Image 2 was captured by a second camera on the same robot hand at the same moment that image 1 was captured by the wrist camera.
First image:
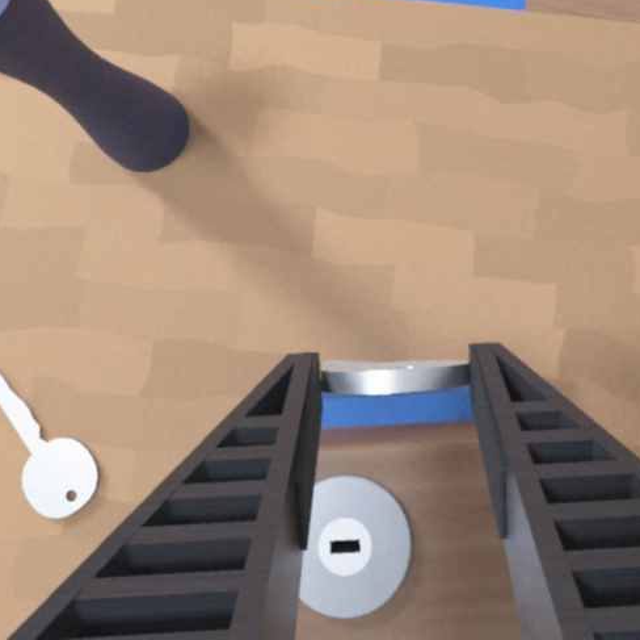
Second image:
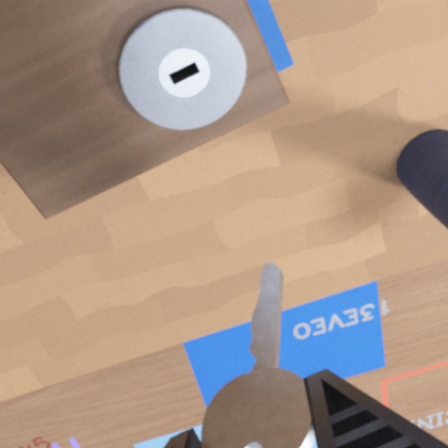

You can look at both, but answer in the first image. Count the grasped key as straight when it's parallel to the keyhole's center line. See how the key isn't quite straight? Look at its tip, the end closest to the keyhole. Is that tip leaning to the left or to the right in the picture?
Left
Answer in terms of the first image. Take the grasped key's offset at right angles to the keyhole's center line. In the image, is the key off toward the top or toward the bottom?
Top
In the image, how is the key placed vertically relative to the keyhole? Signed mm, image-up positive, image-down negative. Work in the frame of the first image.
+43.1 mm
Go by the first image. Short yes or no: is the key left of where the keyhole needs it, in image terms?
Yes
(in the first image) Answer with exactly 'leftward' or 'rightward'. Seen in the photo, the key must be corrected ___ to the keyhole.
rightward
